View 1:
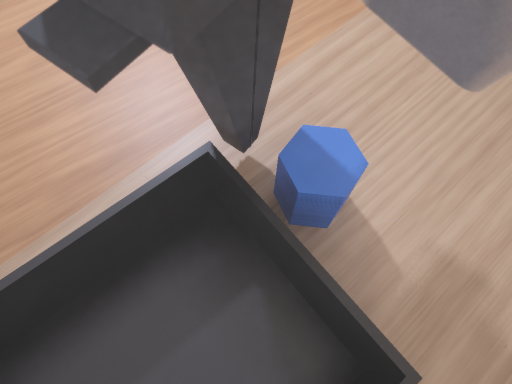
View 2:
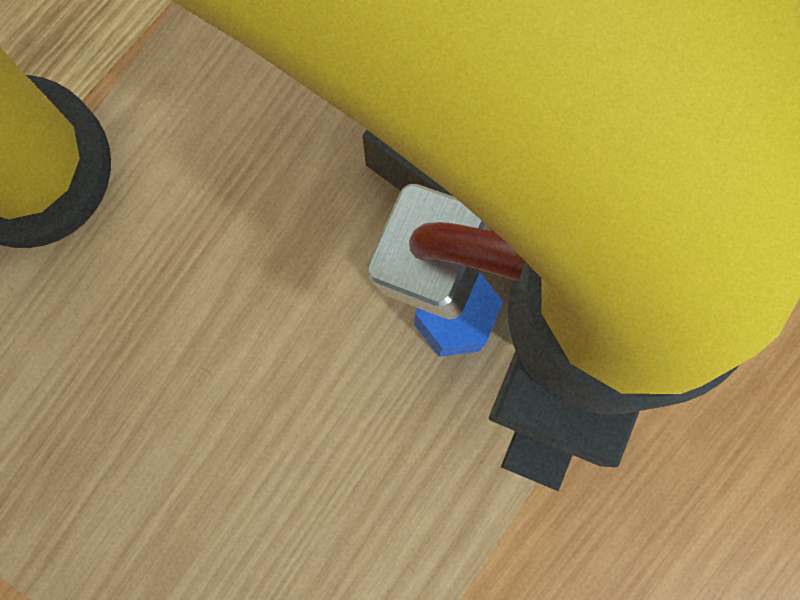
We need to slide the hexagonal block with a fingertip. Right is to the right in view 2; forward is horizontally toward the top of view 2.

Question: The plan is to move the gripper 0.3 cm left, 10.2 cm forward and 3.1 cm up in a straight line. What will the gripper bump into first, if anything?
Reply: The tray
